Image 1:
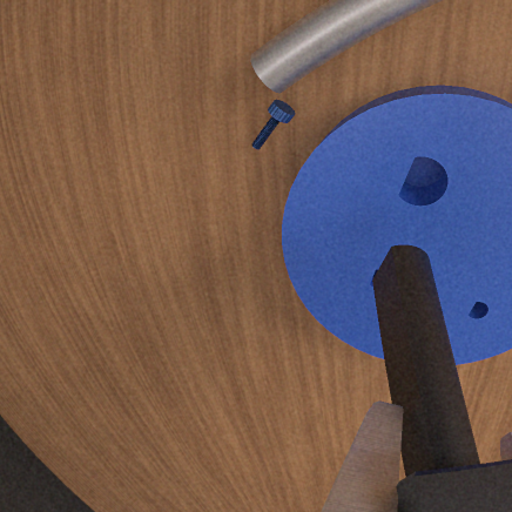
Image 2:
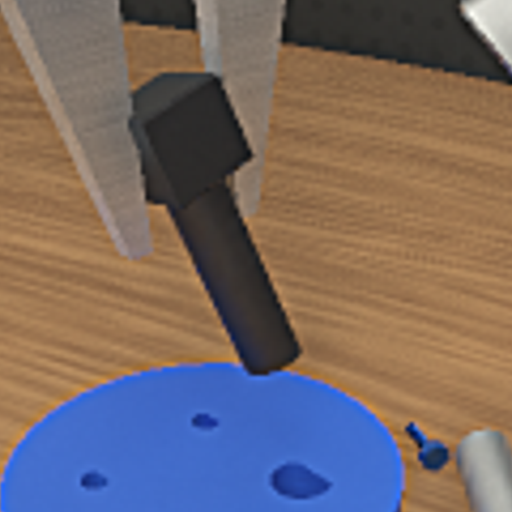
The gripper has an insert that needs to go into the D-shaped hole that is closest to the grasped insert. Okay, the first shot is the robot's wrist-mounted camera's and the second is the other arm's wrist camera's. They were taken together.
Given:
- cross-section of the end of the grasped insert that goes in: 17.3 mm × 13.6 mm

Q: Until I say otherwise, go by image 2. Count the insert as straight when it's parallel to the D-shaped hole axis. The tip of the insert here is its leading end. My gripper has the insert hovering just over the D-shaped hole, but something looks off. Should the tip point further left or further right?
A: Further left.
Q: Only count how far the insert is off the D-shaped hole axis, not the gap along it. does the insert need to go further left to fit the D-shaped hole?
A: no
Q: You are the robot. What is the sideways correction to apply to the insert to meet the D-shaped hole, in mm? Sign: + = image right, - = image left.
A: +7.5 mm
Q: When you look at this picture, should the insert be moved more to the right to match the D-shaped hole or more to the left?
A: right
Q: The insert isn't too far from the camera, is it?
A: Yes, it is.
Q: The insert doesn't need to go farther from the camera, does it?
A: No, it doesn't.
